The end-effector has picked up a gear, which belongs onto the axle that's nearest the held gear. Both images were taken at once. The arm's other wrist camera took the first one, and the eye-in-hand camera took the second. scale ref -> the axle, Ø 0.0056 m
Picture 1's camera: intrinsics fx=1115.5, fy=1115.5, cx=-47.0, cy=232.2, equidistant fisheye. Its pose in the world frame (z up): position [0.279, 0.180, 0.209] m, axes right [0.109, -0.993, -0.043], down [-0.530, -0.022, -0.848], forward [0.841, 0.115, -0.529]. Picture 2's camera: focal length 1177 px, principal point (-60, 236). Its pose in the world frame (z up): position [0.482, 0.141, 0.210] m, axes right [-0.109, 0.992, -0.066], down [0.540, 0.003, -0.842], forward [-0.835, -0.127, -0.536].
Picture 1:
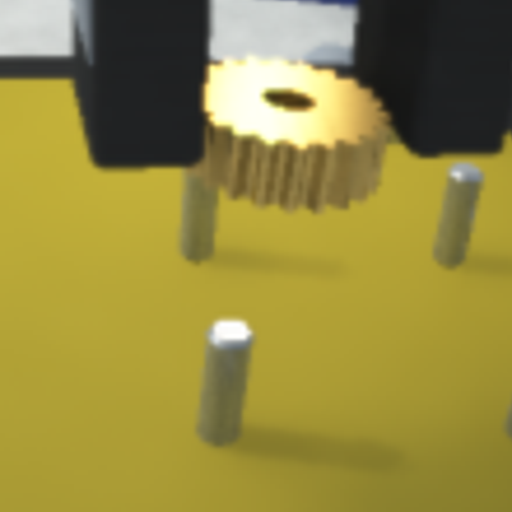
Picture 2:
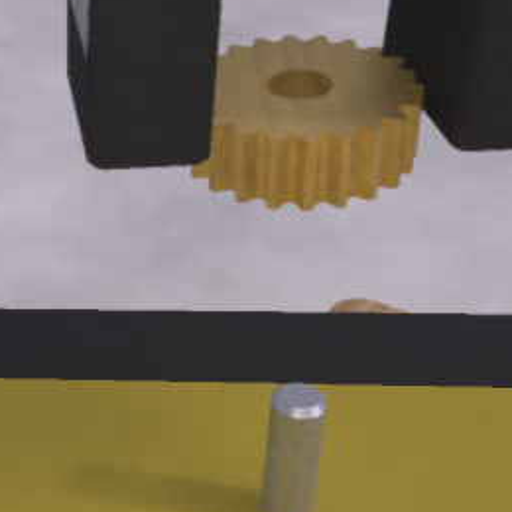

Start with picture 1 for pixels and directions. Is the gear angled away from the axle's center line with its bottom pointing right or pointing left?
Left
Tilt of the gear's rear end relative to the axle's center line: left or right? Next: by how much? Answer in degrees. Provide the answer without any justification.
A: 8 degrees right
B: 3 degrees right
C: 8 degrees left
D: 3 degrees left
B
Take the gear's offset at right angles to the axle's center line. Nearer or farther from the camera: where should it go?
farther
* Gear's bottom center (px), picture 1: (278, 162)
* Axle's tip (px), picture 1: (231, 330)
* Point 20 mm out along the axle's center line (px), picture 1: (248, 183)
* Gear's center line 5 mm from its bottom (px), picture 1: (285, 117)
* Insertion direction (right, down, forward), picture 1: [0.04, 0.85, 0.53]
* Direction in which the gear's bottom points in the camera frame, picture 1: [-0.01, 0.86, 0.51]
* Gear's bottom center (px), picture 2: (295, 150)
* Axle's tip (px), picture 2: (300, 395)
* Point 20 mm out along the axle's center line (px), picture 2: (320, 231)
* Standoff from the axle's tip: 26 mm
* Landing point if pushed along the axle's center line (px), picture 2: (273, 361)
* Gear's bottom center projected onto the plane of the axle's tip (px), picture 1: (252, 359)
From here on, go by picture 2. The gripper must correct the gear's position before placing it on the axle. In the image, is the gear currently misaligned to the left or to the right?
To the left
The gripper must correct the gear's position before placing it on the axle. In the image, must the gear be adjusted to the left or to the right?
To the right
